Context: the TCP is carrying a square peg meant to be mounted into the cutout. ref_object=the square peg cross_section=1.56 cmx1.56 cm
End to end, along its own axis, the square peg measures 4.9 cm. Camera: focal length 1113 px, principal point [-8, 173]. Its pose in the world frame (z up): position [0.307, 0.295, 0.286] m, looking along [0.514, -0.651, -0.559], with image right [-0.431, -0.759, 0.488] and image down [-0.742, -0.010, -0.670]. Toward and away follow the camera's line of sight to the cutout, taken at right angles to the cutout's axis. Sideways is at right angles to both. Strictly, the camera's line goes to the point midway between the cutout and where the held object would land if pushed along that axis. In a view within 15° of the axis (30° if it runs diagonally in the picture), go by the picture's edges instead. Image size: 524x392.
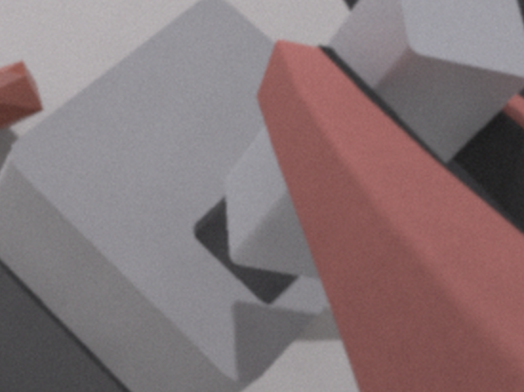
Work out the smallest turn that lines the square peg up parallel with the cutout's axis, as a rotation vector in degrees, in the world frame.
[-2, -3, 1]
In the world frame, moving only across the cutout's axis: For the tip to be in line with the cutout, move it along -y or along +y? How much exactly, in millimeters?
-y, 4.7 mm
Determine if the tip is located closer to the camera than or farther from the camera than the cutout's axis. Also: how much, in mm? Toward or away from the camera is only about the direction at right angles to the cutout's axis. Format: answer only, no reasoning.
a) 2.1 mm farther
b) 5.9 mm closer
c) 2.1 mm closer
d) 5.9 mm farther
b
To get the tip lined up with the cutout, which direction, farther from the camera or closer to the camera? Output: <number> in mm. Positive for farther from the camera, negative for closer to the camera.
+5.9
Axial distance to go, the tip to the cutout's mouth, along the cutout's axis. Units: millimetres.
12.4 mm
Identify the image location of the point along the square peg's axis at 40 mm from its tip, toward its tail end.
[421, 60]
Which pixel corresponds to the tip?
[276, 226]
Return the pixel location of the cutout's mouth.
[260, 238]
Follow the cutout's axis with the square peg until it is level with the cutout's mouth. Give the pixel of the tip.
[242, 261]
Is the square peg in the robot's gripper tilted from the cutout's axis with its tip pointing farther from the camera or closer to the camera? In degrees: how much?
Closer, 3°
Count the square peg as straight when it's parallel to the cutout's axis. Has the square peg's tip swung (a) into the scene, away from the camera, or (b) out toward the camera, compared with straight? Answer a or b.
b
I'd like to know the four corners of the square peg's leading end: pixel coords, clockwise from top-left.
[224, 174], [319, 192], [330, 281], [230, 263]
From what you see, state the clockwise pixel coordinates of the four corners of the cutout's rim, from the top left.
[187, 230], [251, 171], [331, 246], [270, 310]
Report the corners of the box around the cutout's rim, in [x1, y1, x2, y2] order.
[187, 171, 331, 310]
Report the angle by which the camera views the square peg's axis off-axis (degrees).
41°
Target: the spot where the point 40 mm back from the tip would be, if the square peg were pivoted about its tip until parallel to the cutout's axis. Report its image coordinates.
[422, 75]
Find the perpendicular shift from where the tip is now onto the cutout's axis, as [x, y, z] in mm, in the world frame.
[2.6, -4.7, 2.4]
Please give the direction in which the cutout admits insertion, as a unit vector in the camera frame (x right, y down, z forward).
[-0.22, 0.49, 0.84]
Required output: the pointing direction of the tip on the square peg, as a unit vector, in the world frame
[0.12, -0.36, -0.93]
